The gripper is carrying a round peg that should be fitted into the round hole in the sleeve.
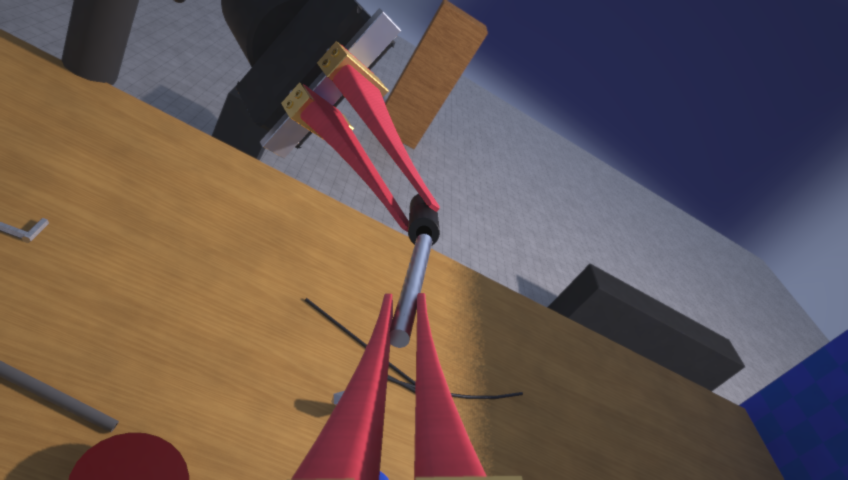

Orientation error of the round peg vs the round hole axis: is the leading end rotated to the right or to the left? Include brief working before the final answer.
Leading end at (424, 241)
50 mm back along its center line: (407, 303)
If it were straight, that would be at (425, 288)
The difference has a component of 17.8 px to the left
At about 2.84 px/mm, that's 17.8 / 2.84 = 6.3 mm
Its tail end leans asin(6.3 / 50) = 7° that way, so its leading end points to the right
Answer: right

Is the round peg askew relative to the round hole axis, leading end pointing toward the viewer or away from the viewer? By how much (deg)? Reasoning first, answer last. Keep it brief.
Leading end at (424, 241)
50 mm back along its center line: (407, 303)
If it were straight, that would be at (425, 288)
The difference has a component of 15.1 px away from the viewer
At about 2.59 px/mm, that's 15.1 / 2.59 = 5.8 mm
Its tail end leans asin(5.8 / 50) = 7° that way, so its leading end points toward the viewer
Answer: 7° toward

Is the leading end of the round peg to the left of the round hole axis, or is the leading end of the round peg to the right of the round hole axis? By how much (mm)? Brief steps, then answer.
Leading end at (424, 241), round hole at (423, 233)
Gap along the axis ≈ 11.7 mm
Pushed straight in, it lands at (423, 233)
Its miss has a component of 0.0 px to the left
Scale that way ≈ 2.18 px/mm
Offset = 0.0 / 2.18 = 0.0 mm
Answer: 0.0 mm
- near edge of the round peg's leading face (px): (423, 234)
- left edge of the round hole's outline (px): (415, 233)
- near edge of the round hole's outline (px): (423, 225)
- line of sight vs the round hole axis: 18°
